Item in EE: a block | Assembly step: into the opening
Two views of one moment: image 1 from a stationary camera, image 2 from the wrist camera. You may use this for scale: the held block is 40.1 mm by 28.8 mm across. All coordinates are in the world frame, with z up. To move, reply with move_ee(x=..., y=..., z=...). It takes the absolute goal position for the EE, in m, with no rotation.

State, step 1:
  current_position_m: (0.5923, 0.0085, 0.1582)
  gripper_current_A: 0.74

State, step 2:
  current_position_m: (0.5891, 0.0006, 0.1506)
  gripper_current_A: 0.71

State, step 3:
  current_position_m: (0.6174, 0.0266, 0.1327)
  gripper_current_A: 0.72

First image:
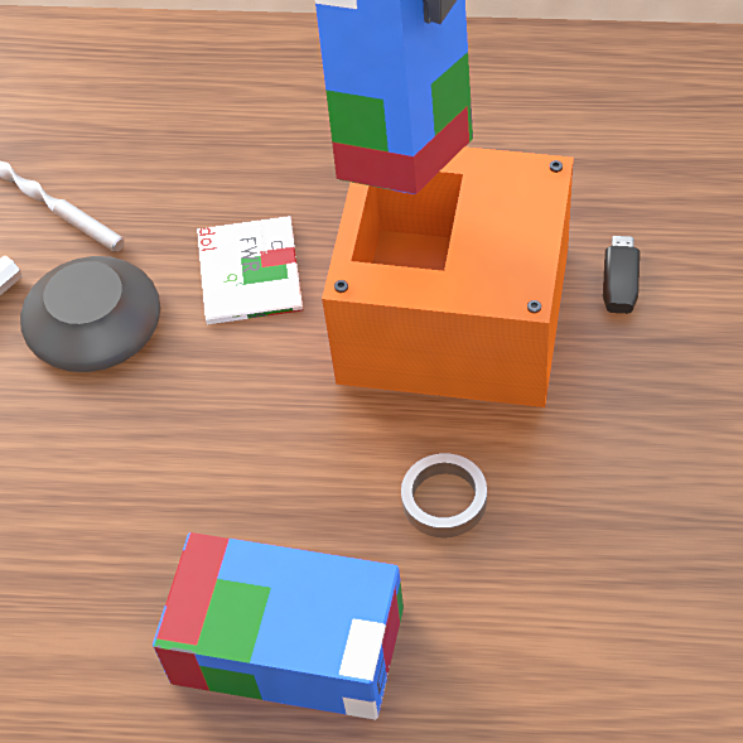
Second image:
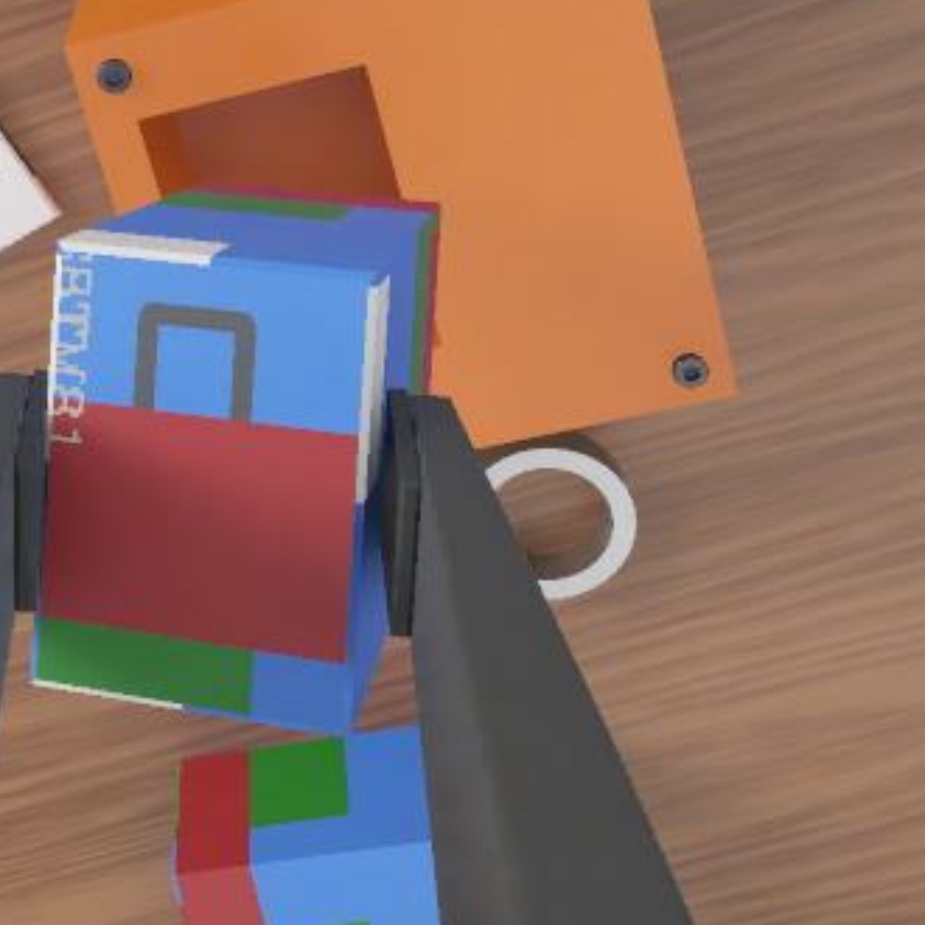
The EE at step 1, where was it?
(0.5923, 0.0085, 0.1582)
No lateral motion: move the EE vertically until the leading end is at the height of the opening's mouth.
move_ee(x=0.6174, y=0.0266, z=0.1019)
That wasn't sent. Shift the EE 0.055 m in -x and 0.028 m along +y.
move_ee(x=0.5624, y=0.0546, z=0.1327)
